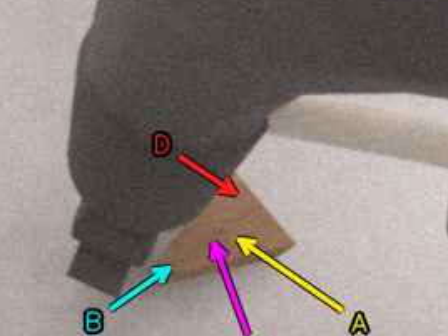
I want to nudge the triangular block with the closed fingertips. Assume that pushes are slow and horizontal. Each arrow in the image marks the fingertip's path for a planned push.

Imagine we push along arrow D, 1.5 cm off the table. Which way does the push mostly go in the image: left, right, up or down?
right

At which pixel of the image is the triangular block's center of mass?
[217, 234]

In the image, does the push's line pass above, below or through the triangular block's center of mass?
Above it

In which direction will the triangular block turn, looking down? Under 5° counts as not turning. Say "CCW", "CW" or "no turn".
CW
